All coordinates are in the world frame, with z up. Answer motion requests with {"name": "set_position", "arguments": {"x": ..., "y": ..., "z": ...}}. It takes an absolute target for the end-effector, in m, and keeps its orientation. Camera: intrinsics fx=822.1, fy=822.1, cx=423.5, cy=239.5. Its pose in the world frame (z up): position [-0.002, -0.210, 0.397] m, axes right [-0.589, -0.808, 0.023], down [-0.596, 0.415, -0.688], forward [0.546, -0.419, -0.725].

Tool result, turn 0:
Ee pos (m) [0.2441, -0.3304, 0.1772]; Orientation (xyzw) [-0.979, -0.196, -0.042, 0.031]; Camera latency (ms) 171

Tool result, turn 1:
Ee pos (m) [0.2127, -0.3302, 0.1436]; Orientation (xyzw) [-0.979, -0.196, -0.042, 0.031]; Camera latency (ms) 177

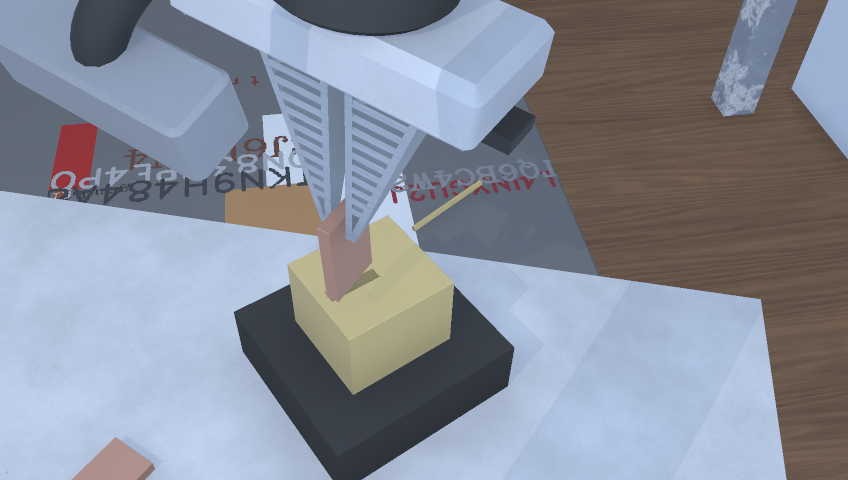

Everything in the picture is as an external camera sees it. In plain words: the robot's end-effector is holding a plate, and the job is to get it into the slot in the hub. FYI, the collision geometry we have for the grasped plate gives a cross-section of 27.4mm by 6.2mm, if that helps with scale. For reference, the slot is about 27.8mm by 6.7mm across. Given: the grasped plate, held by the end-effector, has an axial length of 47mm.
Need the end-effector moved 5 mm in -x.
{"name": "set_position", "arguments": {"x": 0.2077, "y": -0.3302, "z": 0.1436}}

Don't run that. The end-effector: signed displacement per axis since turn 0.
[-0.0314, 0.0002, -0.0336]
